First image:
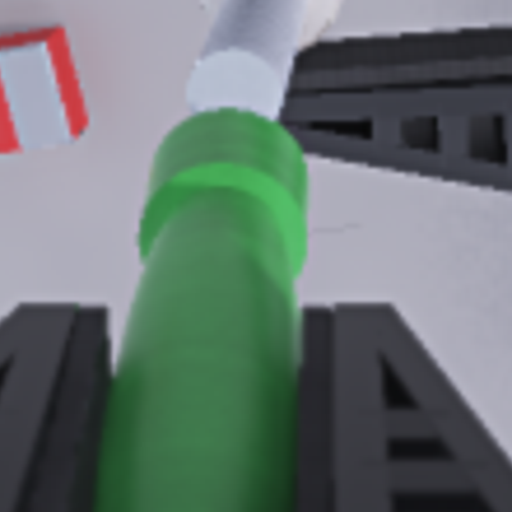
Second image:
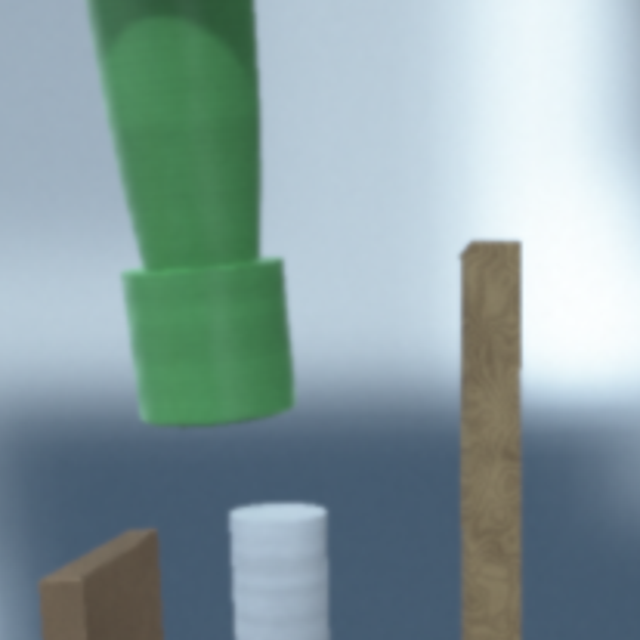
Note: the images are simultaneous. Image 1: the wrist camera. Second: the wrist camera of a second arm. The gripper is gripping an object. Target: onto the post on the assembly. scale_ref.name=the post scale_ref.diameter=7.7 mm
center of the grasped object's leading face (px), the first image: (229, 180)
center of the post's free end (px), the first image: (234, 95)
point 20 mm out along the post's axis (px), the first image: (204, 180)
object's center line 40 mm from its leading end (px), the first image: (201, 449)
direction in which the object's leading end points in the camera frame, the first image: [0.04, -0.42, 0.90]
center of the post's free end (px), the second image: (278, 512)
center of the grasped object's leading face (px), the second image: (219, 412)
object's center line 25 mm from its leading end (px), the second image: (178, 62)
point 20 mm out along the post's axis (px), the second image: (269, 251)
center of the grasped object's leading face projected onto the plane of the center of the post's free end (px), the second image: (224, 513)
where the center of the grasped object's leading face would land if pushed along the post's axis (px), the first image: (239, 146)
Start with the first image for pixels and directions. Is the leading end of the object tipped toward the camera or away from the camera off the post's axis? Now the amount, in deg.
toward, 2 deg
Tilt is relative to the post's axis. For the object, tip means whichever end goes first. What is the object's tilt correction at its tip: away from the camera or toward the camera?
The tip needs 2° away from the camera.
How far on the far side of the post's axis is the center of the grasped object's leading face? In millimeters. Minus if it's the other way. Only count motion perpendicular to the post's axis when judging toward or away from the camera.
+4.0
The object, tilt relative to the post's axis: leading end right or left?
left
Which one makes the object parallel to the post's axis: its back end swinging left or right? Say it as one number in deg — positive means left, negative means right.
+5
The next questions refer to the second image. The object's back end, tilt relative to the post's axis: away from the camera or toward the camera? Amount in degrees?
toward, 3 deg
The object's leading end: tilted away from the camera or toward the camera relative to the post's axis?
away
